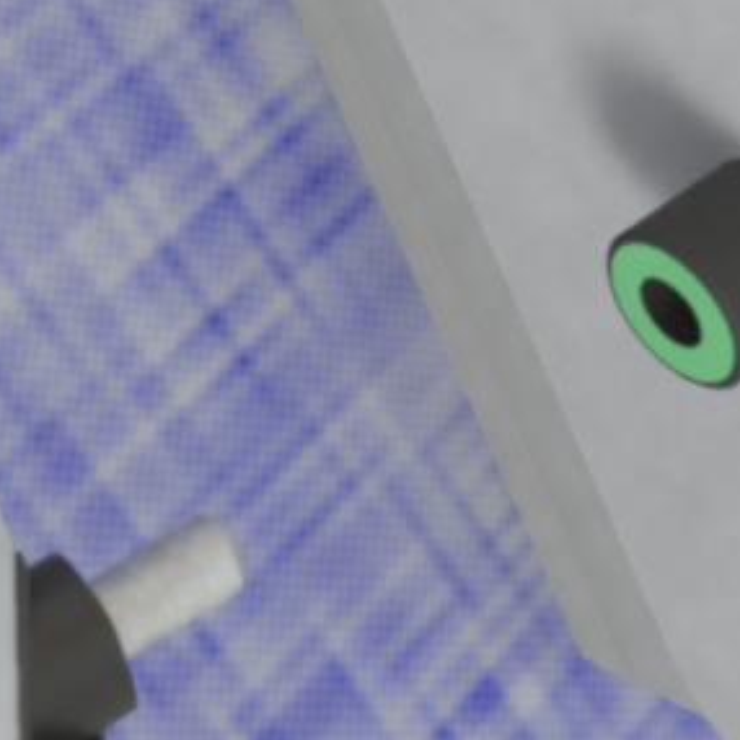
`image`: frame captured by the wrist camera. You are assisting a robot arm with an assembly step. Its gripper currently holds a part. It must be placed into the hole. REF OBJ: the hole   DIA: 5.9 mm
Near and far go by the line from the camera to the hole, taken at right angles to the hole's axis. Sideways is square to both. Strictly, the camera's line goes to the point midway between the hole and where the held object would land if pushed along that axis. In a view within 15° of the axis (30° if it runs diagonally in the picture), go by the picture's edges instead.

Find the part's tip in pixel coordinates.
(228, 545)
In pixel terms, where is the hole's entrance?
(670, 312)
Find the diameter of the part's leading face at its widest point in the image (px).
61 px
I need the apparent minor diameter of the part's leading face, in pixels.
17 px
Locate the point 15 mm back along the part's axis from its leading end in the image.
(40, 662)
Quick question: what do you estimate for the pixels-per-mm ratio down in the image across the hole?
14.6
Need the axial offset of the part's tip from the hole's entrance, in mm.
38.2 mm
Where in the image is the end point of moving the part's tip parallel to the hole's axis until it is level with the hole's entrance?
(623, 271)
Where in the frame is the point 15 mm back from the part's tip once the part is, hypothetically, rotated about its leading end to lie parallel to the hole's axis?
(45, 672)
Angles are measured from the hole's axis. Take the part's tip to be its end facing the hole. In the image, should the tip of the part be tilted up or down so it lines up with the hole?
up
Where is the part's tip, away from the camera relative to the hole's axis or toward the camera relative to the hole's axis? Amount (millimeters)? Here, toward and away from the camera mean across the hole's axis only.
away, 1.8 mm
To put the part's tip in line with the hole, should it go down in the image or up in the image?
down
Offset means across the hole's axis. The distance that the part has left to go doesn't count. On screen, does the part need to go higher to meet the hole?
No
